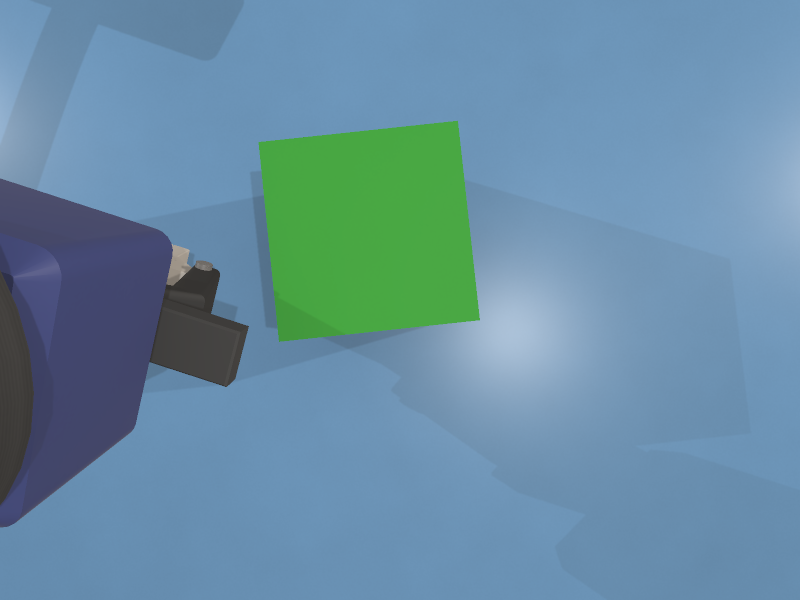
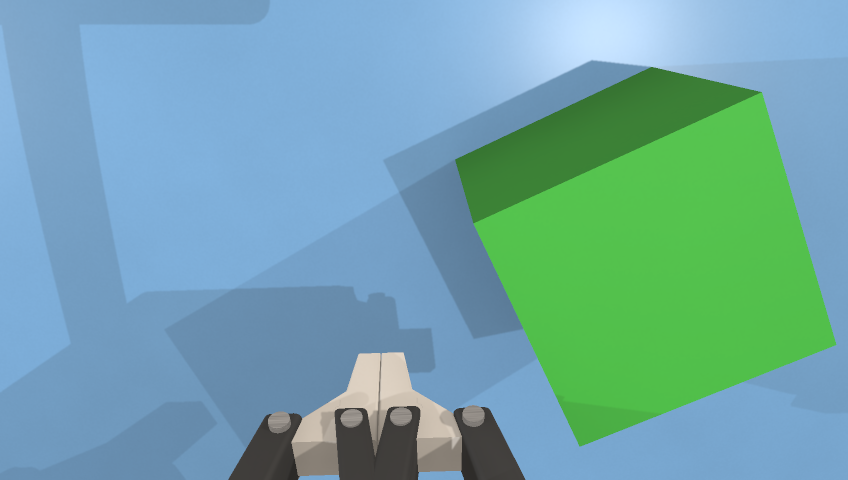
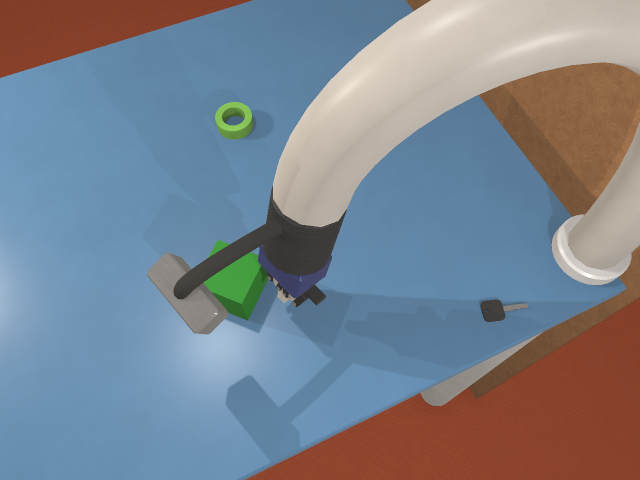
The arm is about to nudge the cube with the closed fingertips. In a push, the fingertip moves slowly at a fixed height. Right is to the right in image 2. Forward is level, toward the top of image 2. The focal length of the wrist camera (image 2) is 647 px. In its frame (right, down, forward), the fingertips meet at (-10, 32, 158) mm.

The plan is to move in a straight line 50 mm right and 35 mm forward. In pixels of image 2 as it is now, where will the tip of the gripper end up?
(597, 232)

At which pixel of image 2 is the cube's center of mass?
(619, 239)

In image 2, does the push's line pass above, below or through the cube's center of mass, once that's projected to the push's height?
Above it

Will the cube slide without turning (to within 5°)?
No.
